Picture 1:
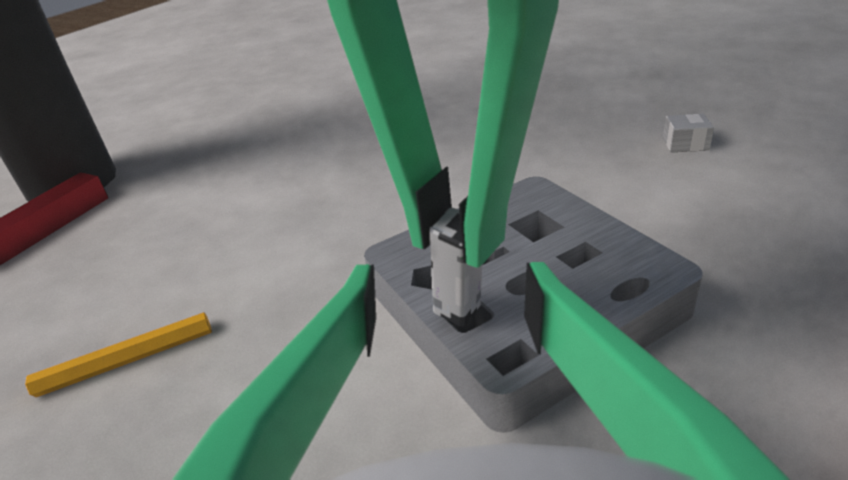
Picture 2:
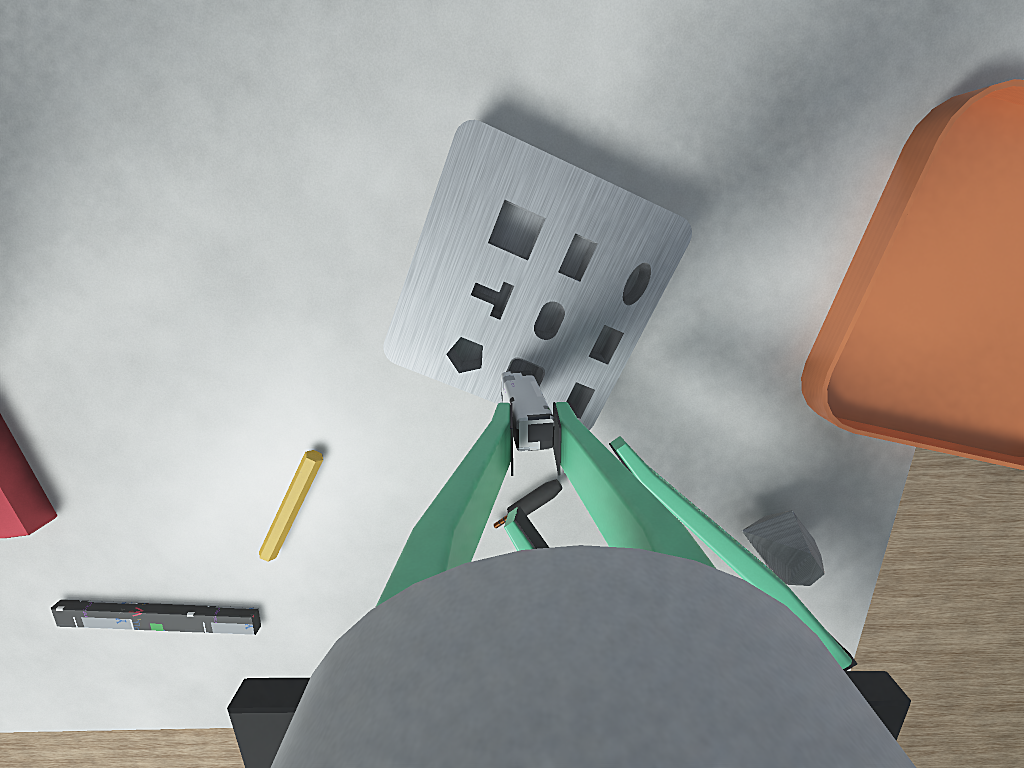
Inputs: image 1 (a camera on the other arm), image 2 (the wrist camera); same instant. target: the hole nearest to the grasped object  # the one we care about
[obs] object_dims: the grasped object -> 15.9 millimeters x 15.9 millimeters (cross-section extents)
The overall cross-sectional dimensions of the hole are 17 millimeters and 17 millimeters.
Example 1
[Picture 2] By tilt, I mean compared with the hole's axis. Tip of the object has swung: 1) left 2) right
1

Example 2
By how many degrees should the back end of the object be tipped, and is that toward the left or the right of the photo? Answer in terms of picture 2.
8°, toward the left.

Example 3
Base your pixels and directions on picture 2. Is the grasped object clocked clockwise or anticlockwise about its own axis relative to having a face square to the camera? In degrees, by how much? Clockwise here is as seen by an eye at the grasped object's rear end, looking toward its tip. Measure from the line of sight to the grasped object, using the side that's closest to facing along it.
19° clockwise

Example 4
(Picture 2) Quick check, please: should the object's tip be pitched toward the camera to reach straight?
No

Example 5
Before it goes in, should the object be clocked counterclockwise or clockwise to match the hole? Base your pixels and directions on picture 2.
clockwise

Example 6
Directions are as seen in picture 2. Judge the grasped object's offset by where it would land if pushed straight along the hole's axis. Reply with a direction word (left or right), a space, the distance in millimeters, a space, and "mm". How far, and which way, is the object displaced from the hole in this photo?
left 3.5 mm

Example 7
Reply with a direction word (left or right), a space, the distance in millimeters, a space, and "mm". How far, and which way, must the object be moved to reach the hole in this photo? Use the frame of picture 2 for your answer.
right 3.5 mm

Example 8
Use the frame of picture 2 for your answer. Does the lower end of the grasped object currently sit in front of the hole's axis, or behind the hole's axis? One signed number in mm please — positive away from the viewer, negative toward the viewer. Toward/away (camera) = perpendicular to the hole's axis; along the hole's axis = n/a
2.1
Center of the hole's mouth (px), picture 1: (467, 313)
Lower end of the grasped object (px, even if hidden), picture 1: (456, 308)
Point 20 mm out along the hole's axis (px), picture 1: (463, 277)
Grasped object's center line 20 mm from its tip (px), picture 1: (457, 277)
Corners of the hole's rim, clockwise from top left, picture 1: (439, 310), (471, 294), (494, 315), (461, 333)
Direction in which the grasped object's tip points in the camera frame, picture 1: [0.04, 0.70, 0.71]
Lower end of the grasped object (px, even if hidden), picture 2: (516, 385)
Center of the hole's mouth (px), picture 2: (523, 378)
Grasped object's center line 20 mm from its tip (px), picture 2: (523, 402)
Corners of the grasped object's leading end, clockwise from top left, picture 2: (502, 373), (530, 371), (529, 396), (502, 398)
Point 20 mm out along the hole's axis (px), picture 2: (524, 392)
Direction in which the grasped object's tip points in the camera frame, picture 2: [-0.15, -0.41, 0.90]
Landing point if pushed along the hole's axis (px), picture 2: (516, 382)
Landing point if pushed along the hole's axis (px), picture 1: (457, 313)
